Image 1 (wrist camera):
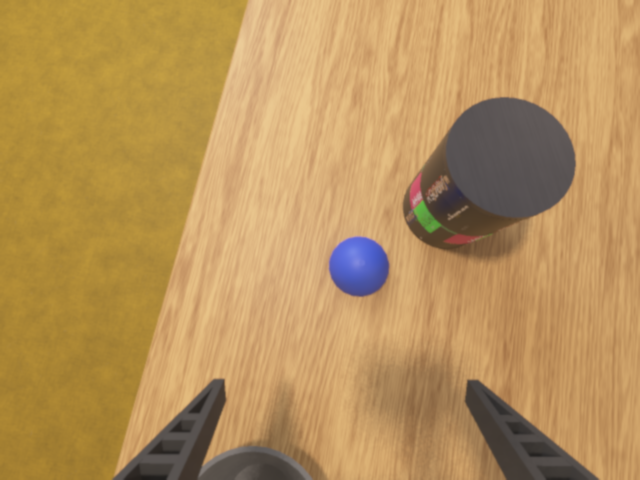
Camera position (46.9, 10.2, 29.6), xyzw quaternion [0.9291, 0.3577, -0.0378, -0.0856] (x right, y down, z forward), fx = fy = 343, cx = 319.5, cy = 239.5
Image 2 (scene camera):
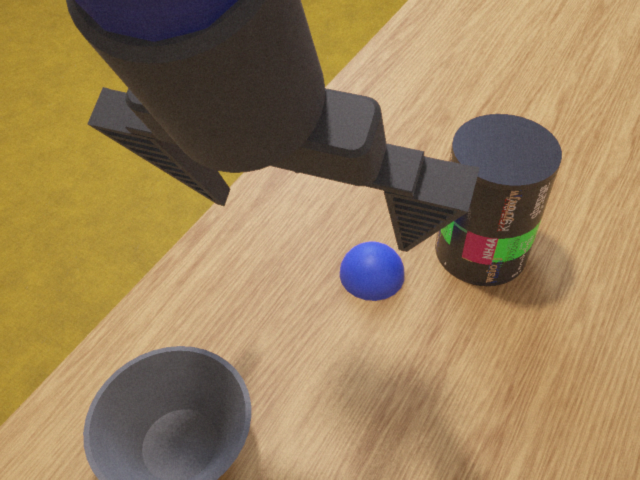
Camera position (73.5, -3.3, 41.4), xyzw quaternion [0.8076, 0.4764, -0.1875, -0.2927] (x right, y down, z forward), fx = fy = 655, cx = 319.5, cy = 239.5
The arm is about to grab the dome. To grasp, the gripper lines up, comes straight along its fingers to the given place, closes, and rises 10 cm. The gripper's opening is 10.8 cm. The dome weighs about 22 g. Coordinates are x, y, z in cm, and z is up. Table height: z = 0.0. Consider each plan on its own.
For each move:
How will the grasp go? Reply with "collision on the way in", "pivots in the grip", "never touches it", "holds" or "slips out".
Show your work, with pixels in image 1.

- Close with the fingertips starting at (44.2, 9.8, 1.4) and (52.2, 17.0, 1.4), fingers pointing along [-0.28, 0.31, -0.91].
Open fingertips: (295, 285) and (428, 285)
Their height above the table: 1.4 cm
Way in: clear.
The fingers overlap it by 0.6 cm from their tips.
They meet a corner or a slope.
That's too steep for friction to hold.
Answer: slips out

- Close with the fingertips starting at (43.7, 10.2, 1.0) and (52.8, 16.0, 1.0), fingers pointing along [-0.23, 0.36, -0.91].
Open fingertips: (295, 278) and (425, 300)
Their height above the table: 1.0 cm
Way in: clear.
The fingers overlap it by 0.7 cm from their tips.
They meet a corner or a slope.
That's too steep for friction to hold.
Answer: slips out
